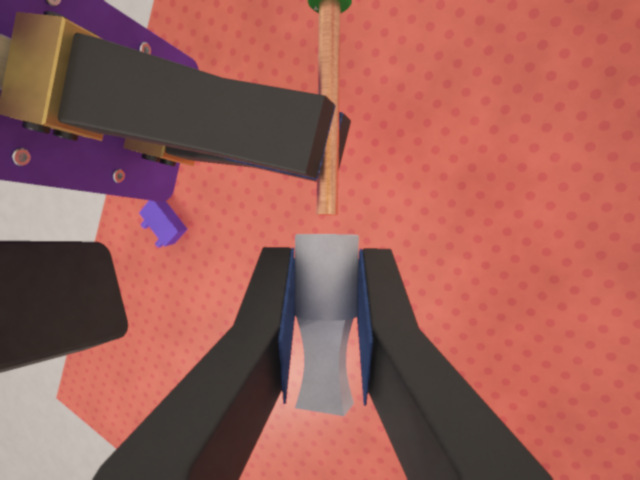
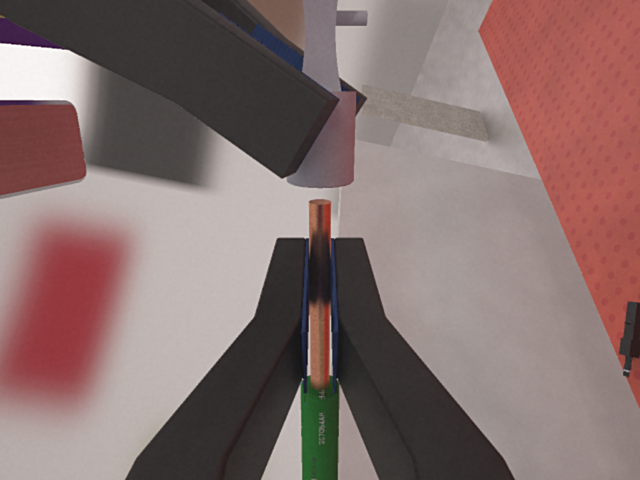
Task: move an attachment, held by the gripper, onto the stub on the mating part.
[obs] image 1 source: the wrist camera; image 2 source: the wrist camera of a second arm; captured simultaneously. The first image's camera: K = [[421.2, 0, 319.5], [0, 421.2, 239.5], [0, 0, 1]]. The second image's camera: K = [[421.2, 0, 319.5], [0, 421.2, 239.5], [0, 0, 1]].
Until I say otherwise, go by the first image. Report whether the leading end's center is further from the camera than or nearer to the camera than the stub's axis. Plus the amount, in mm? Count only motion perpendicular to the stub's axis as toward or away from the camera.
0.0 mm
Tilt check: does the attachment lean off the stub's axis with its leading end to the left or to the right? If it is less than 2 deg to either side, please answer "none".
none
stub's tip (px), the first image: [326, 214]
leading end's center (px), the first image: [326, 234]
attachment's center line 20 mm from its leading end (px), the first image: [325, 316]
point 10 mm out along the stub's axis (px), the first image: [326, 255]
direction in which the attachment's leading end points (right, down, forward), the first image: [0.01, -1.00, 0.01]
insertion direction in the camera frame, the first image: [0.01, -1.00, 0.01]
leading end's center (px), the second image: [320, 181]
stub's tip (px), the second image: [319, 201]
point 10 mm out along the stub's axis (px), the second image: [319, 159]
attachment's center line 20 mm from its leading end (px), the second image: [320, 89]
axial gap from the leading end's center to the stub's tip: 4.9 mm
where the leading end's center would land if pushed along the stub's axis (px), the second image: [320, 201]
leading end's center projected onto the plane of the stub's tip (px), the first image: [327, 214]
